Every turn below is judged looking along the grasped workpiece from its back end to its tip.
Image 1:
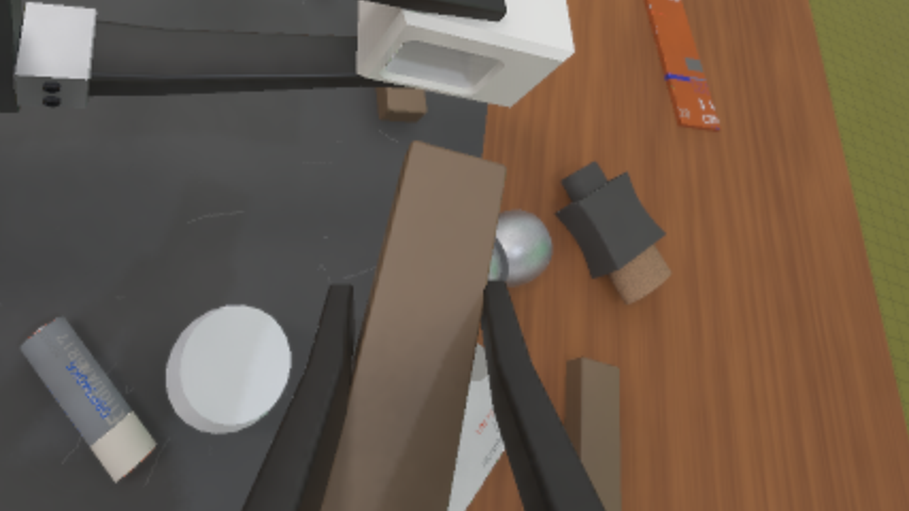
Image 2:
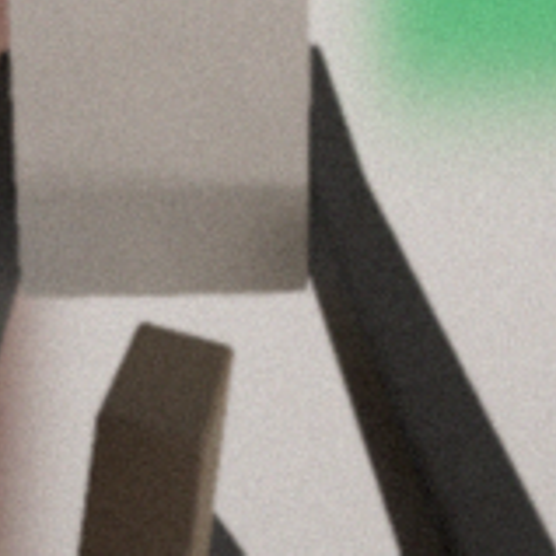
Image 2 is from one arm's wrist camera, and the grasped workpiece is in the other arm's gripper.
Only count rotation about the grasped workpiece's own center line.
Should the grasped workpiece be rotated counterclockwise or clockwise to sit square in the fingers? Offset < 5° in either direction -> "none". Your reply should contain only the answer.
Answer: Counterclockwise
